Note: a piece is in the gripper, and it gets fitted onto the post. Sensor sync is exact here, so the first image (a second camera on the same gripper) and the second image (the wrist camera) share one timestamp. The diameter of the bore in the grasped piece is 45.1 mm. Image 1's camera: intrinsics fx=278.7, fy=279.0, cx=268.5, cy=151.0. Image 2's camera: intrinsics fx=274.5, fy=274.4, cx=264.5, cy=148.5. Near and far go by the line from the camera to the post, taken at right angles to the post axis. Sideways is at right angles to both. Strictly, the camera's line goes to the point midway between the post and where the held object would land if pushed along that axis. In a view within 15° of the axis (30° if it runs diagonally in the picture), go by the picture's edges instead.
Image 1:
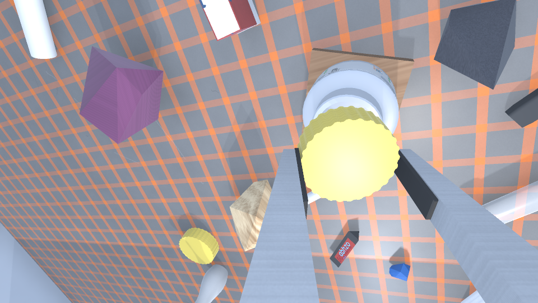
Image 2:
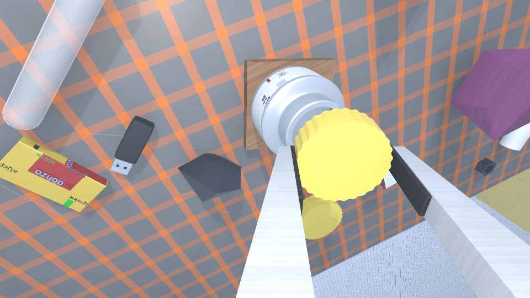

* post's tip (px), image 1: (345, 128)
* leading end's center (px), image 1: (342, 148)
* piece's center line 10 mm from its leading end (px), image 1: (346, 157)
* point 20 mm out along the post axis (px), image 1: (342, 143)
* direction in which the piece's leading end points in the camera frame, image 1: [0.00, -0.51, 0.86]
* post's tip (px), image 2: (317, 132)
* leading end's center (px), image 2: (336, 148)
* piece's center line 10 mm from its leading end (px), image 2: (340, 158)
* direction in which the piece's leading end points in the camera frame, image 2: [0.00, -0.51, 0.86]
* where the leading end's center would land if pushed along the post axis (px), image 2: (317, 131)
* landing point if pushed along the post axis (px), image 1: (345, 130)
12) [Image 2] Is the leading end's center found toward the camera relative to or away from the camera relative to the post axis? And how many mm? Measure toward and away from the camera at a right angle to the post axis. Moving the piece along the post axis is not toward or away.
0.9 mm toward
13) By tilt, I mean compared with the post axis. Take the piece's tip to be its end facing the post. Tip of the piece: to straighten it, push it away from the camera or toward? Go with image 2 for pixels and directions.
Toward
